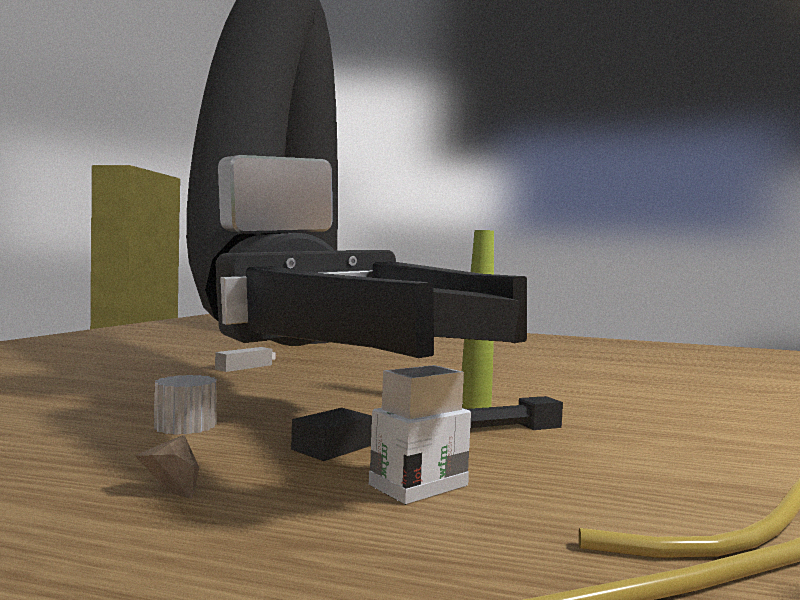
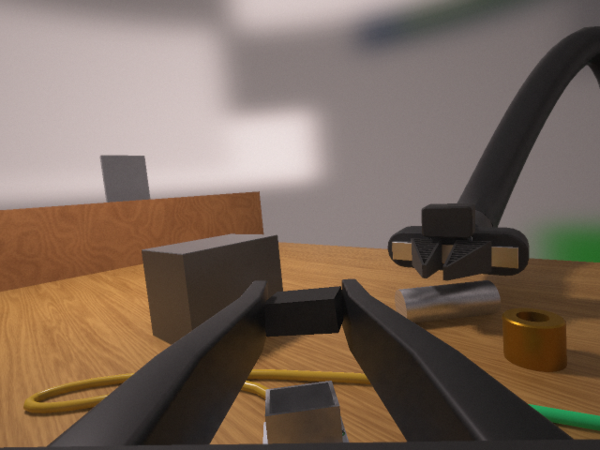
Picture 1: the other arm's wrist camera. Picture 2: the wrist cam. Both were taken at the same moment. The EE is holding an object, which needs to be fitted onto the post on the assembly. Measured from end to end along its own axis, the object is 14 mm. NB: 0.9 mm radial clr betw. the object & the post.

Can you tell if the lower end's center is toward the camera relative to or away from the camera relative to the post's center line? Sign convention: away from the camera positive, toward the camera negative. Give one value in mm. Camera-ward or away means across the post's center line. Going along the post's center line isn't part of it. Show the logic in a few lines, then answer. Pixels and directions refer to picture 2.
Picture 2: lower end at (307, 326), post at (300, 397)
Picture 1: lower end at (457, 334), post at (423, 371)
Let g be the gap along the axis, d the offset away from picture 2's camera, and s the offset to the right in picture 2
s ≈ 5.6 mm
In picture 2 it looks 28.1 mm out along the axis: 0.85 g + 0.53 d - 0.01 s = 28.1
In picture 1 it looks 13.4 mm out along the axis: 0.98 g - 0.14 d - 0.11 s = 13.4
Solving: g = 17.8 mm, d = 24.6 mm
Final answer: 24.6
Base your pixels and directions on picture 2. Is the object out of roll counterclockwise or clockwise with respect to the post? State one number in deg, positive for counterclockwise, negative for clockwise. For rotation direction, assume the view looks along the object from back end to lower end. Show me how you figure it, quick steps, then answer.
Across its lower end, its midline runs from (274, 328) to (342, 324)
Matched to the post, that would run from (272, 332) to (341, 320)
So it's rolled about 19° clockwise
Final answer: -19
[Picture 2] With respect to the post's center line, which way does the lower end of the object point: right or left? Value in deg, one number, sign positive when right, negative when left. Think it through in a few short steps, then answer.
Lower end at (307, 326)
10 mm back along its center line: (304, 304)
If it were straight, that would be at (305, 304)
The difference has a component of 1.2 px left
At about 2.21 px/mm, that's 1.2 / 2.21 = 0.5 mm
Its back end leans asin(0.5 / 10) = 3° that way, so its lower end points right
Final answer: 3
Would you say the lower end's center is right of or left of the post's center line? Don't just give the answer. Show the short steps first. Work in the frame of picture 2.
Lower end at (307, 326), post at (300, 397)
Gap along the axis ≈ 17.8 mm
Pushed straight on, it lands at (311, 363)
Its miss has a component of 13.3 px right
Scale that way ≈ 2.37 px/mm
Offset = 13.3 / 2.37 = 5.6 mm
Final answer: Right
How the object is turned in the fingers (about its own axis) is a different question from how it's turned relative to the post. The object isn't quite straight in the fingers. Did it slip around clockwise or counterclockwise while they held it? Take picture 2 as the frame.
It slipped around clockwise, 14 degrees.
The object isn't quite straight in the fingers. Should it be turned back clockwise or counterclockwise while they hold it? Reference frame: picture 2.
It should be turned back counterclockwise, 14 degrees.
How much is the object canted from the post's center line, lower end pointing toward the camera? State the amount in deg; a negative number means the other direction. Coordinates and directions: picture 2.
4
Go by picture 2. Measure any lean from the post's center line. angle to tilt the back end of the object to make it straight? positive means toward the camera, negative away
+4°
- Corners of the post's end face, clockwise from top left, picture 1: (383, 370), (434, 365), (463, 371), (411, 378)
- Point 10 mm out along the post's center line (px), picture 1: (424, 345)
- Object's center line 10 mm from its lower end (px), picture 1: (461, 305)
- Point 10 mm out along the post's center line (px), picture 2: (298, 372)
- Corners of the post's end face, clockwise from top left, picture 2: (265, 389), (331, 380), (339, 405), (264, 416)
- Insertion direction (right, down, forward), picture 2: [0.09, 0.99, 0.09]
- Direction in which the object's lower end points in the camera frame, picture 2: [0.15, 0.99, 0.02]
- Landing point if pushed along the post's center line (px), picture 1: (455, 384)
